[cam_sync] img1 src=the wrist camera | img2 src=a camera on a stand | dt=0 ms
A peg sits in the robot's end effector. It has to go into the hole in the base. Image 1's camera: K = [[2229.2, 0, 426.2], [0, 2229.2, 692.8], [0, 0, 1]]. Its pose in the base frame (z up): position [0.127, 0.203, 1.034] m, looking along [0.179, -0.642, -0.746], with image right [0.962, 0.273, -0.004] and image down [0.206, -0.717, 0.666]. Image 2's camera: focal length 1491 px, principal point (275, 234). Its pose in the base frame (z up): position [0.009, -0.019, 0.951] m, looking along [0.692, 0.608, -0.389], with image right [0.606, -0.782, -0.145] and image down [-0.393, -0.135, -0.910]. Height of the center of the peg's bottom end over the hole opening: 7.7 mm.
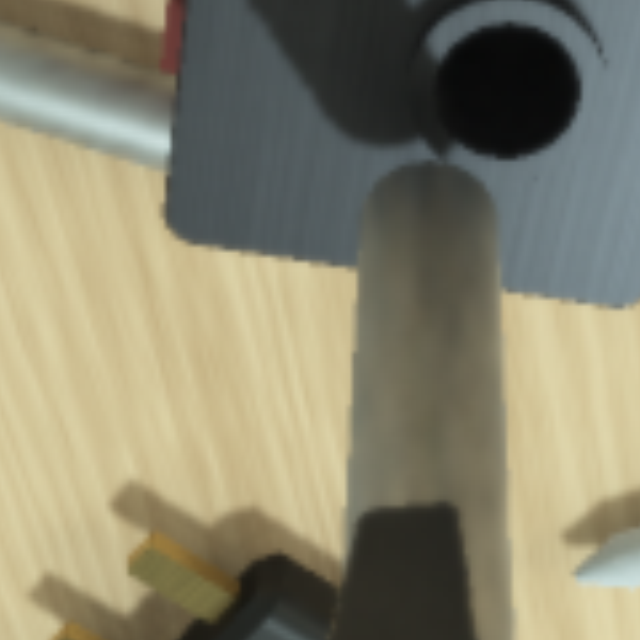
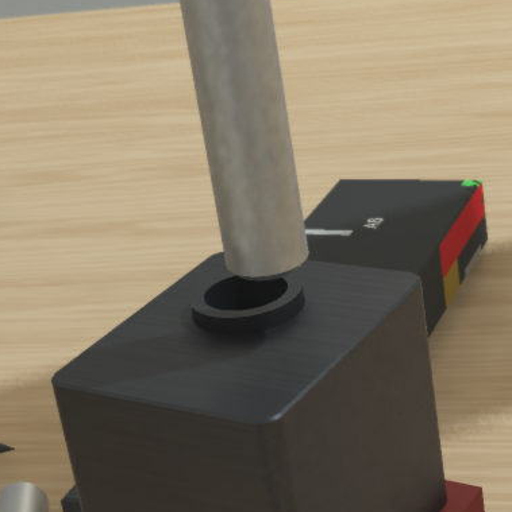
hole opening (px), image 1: (507, 92)
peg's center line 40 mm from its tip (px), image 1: (427, 496)
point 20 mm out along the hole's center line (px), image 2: (224, 167)

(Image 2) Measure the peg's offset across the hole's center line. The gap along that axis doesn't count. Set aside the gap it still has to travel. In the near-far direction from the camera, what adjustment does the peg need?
Move it farther from the camera.

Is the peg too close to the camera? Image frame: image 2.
Yes.
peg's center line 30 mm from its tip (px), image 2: (235, 64)

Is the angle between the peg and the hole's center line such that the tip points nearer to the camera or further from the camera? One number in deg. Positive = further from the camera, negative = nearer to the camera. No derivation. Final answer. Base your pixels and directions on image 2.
0
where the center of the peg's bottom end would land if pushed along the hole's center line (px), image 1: (429, 172)
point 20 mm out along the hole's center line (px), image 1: (512, 209)
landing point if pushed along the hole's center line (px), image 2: (276, 314)
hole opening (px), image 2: (245, 291)
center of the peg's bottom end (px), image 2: (268, 266)
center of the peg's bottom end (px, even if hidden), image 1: (429, 216)
